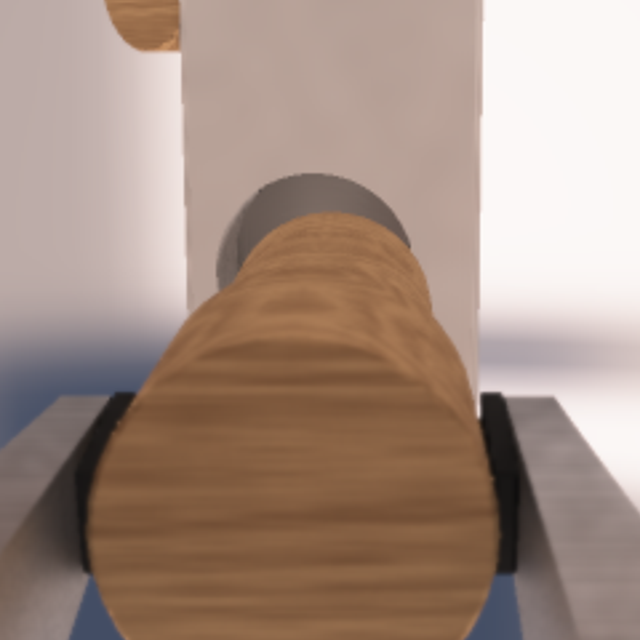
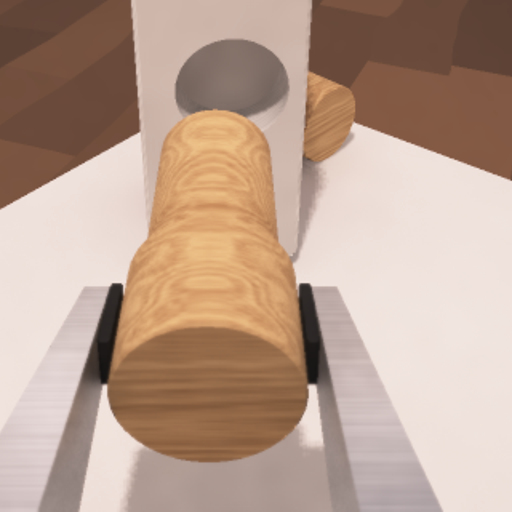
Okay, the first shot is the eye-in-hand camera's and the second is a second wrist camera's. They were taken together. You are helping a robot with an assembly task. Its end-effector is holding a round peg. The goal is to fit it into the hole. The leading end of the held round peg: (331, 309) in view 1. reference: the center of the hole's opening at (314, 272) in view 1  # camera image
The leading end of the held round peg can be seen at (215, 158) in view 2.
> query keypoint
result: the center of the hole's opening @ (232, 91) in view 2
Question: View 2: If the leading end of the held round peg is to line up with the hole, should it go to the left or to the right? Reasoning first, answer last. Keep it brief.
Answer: Leading end at (215, 158), hole at (232, 91)
Gap along the axis ≈ 33.7 mm
Pushed straight in, it lands at (209, 96)
Its miss has a component of 23.2 px to the left
Scale that way ≈ 3.38 px/mm
Offset = 23.2 / 3.38 = 6.9 mm
So: right

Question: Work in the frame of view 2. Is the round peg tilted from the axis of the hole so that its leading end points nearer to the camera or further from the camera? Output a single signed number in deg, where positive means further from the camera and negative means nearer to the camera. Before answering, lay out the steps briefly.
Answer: If it were straight, the round peg would be seen about 33° from end-on
It's seen about 32° from end-on
Its tail end leans 33 - 32 = 1° nearer to the camera, so its leading end points further from the camera
So: +1

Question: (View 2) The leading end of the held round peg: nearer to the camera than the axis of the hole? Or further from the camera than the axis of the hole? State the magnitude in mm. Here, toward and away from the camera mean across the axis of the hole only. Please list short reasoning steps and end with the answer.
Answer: View 2: leading end at (215, 158), hole at (232, 91)
View 1: leading end at (331, 309), hole at (314, 272)
Let g be the gap along the axis, d the offset away from view 2's camera, and s the offset to the right in view 2
s ≈ -6.9 mm
In view 2 it looks 16.2 mm out along the axis: 0.47 g + 0.88 d + 0.03 s = 16.2
In view 1 it looks 3.0 mm out along the axis: 0.23 g - 0.75 d + 0.62 s = 3.0
Solving: g = 33.7 mm, d = 0.6 mm
So: further, 0.6 mm

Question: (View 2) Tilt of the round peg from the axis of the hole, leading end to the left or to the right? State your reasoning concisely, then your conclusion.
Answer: Leading end at (215, 158)
50 mm back along its center line: (211, 291)
If it were straight, that would be at (229, 295)
The difference has a component of 17.5 px to the left
At about 5.05 px/mm, that's 17.5 / 5.05 = 3.5 mm
Its tail end leans asin(3.5 / 50) = 4° that way, so its leading end points to the right
So: right

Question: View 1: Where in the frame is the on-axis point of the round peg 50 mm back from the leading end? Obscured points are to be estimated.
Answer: (311, 429)

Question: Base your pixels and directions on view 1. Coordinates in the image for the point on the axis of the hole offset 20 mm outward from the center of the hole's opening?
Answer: (298, 297)

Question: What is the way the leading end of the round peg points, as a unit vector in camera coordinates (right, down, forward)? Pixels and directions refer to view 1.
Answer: [0.00, -0.19, 0.98]

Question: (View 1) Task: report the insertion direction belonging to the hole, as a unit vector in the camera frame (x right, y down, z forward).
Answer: [0.07, -0.16, 0.98]

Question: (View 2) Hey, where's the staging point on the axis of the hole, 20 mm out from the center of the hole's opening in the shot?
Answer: (237, 126)

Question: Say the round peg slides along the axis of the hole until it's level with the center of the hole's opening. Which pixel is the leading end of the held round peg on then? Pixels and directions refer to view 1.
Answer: (354, 265)

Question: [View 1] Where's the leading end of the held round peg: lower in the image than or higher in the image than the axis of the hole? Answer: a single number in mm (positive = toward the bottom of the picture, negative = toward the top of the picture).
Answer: -1.3

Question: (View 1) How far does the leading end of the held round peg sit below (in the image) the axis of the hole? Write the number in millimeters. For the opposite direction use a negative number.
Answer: -1.3
